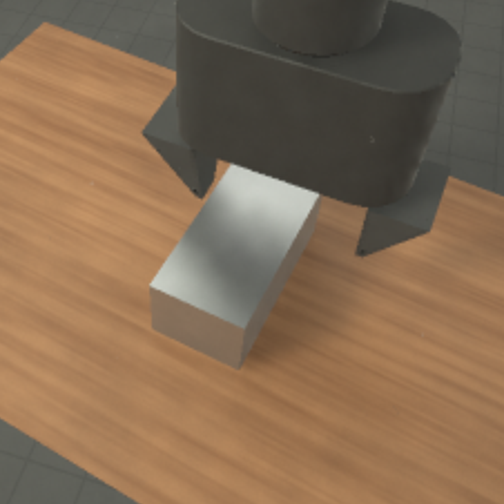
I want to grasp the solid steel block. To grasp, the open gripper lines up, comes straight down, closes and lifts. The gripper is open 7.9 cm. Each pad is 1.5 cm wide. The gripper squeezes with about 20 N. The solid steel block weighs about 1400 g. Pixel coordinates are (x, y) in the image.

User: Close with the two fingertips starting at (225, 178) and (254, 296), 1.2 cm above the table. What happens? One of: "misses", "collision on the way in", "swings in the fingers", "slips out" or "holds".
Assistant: collision on the way in
